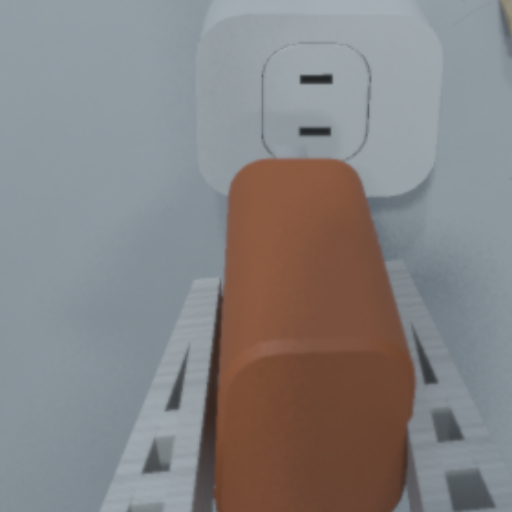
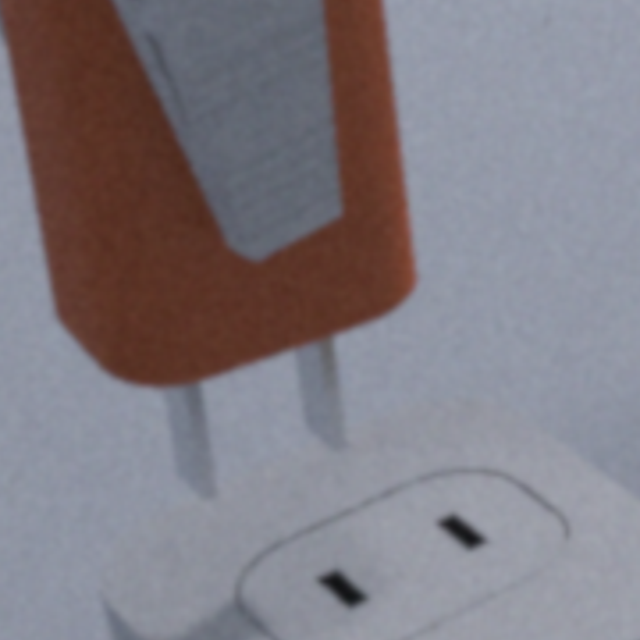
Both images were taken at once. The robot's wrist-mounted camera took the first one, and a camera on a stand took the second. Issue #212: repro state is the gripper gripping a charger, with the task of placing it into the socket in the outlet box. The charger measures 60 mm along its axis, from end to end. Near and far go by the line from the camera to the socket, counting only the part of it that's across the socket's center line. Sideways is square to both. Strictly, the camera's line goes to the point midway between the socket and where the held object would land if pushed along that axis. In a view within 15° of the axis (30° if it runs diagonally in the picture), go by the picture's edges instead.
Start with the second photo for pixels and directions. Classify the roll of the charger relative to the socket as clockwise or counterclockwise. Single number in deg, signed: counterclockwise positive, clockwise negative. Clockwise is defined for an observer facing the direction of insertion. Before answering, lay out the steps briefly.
Across its leading end, its midline runs from (190, 490) to (334, 436)
Matched to the socket, that would run from (191, 491) to (333, 435)
So it's rolled about 2° clockwise
So: -2
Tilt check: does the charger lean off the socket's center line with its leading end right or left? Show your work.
Leading end at (263, 463)
20 mm back along its center line: (235, 276)
If it were straight, that would be at (221, 276)
The difference has a component of 13.8 px right
At about 11.58 px/mm, that's 13.8 / 11.58 = 1.2 mm
Its rear end leans asin(1.2 / 20) = 3° that way, so its leading end points left
So: left
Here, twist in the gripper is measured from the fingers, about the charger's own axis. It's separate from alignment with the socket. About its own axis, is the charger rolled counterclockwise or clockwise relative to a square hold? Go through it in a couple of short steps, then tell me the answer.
Across its leading end, its midline runs from (190, 490) to (334, 436)
Square in the fingers, that would run from (194, 494) to (330, 433)
So it's rolled about 7° clockwise
So: clockwise
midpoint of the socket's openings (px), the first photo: (315, 105)
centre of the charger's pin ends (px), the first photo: (288, 176)
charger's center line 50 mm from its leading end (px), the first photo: (309, 380)
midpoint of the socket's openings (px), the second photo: (403, 560)
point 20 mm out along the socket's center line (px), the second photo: (366, 381)
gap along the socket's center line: 12.6 mm
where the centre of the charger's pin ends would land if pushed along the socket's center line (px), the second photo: (288, 574)
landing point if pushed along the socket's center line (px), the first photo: (287, 142)
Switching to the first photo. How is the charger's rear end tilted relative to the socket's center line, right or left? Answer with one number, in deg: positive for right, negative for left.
2
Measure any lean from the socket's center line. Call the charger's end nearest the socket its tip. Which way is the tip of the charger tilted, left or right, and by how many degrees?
Left, 2 degrees
